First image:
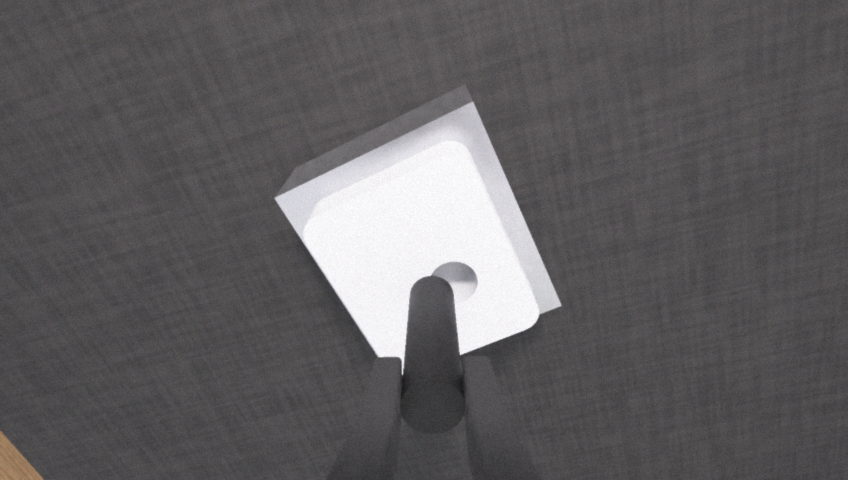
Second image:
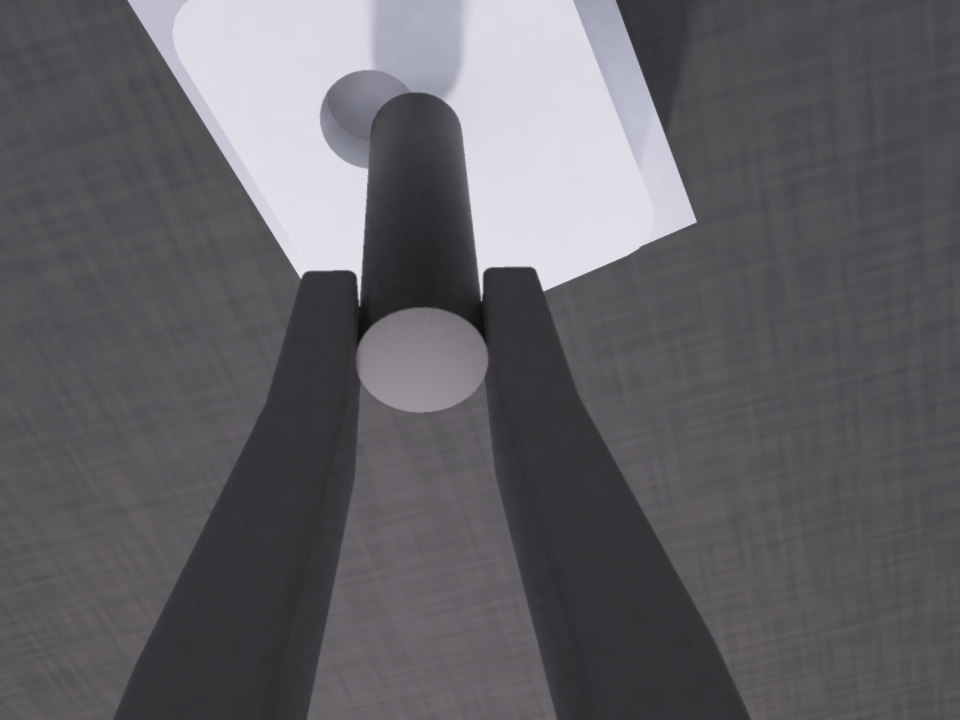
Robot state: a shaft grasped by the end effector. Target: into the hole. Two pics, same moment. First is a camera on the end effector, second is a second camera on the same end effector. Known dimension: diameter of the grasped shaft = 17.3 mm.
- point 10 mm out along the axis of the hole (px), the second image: x=368, y=136

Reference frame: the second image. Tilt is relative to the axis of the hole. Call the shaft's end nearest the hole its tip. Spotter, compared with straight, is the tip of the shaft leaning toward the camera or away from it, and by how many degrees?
Toward the camera, 6.5°

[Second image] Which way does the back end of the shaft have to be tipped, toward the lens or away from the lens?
Toward the lens

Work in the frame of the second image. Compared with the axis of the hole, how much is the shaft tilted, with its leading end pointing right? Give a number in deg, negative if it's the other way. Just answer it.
-1.4

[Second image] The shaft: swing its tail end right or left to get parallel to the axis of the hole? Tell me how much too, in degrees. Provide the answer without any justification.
left, 1.4°
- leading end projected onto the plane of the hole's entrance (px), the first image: x=431, y=283
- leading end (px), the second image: x=416, y=136
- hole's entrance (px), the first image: x=453, y=282
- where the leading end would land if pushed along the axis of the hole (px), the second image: x=416, y=120

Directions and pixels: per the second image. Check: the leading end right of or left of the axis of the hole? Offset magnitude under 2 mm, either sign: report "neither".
right

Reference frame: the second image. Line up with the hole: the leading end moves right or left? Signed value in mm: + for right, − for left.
-9.0
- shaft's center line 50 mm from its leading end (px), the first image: x=432, y=366
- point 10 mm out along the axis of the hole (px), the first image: x=455, y=295
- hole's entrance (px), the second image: x=370, y=120
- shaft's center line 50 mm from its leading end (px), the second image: x=420, y=280
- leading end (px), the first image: x=431, y=296
